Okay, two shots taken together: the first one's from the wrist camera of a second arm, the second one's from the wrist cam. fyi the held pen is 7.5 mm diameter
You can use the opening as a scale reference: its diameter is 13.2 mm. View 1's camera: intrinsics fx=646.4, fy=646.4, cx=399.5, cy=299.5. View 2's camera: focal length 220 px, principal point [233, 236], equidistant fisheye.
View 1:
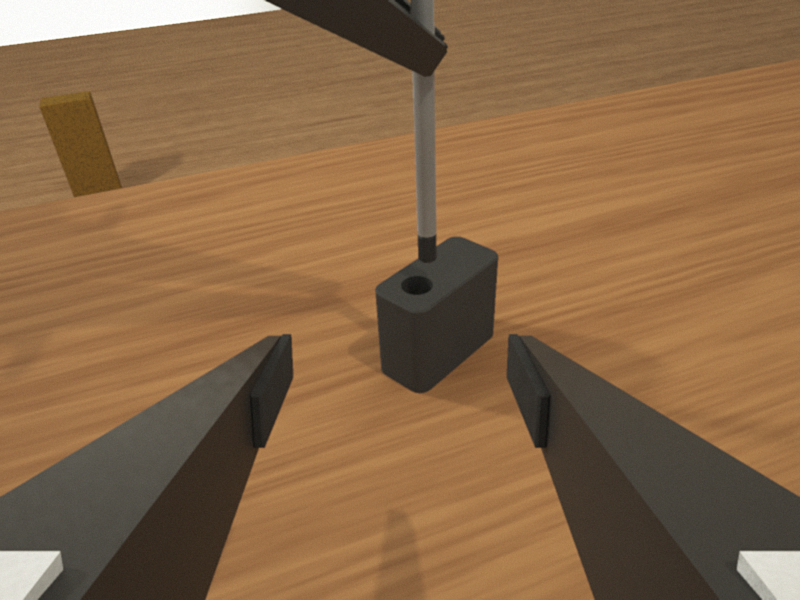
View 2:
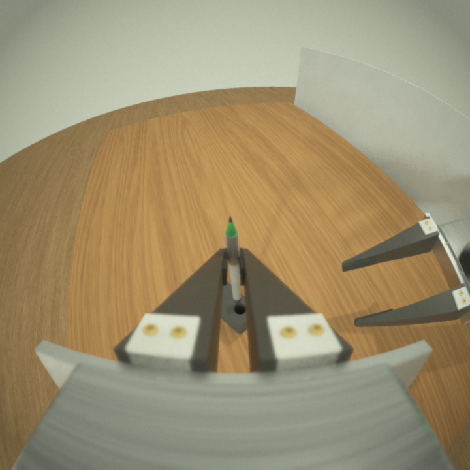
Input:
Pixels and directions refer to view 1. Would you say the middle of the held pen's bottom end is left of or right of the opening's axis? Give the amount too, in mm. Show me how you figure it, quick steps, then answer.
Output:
Lower end at [427, 259], opening at [416, 285]
Gap along the axis ≈ 10.2 mm
Pushed straight in, it lands at [427, 280]
Its miss has a component of 10.9 px right
Scale that way ≈ 2.44 px/mm
Offset = 10.9 / 2.44 = 4.5 mm
So: Right, 4.5 mm
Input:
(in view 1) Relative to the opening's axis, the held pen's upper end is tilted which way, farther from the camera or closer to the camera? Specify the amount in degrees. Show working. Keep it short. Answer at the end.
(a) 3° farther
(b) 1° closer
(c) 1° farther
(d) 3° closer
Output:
Lower end at [427, 259]
50 mm back along its center line: [425, 140]
If it were straight, that would be at [425, 142]
The difference has a component of 2.6 px farther from the camera
At about 1.16 px/mm, that's 2.6 / 1.16 = 2.2 mm
Its upper end leans asin(2.2 / 50) = 3° that way, so its lower end points closer to the camera
So: a
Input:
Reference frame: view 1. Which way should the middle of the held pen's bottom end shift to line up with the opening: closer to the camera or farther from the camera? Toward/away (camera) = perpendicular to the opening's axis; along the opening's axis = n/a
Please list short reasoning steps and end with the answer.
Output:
View 1: lower end at [427, 259], opening at [416, 285]
View 2: lower end at [237, 301], opening at [240, 308]
Let g be the gap along the axis, d the offset away from view 1's camera, and s the offset to the right in view 1
s ≈ 4.5 mm
In view 1 it looks 10.2 mm out along the axis: 0.81 g + 0.59 d - 0.01 s = 10.2
In view 2 it looks -3.6 mm across the axis (right is positive): -1.0 d - 0.03 s = -3.6
Solving: g = 10.1 mm, d = 3.5 mm
So: Closer
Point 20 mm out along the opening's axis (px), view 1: [415, 243]
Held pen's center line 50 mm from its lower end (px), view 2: [235, 279]
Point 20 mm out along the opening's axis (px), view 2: [240, 301]
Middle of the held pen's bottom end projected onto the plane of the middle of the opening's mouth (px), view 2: [237, 304]
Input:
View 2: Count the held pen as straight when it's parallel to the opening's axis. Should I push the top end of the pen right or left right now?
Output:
Right
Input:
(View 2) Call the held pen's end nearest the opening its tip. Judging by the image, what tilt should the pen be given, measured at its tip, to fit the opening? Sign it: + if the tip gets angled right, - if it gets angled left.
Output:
-3°
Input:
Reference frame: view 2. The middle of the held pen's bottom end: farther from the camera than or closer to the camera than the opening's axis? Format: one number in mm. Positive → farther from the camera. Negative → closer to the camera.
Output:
+4.5
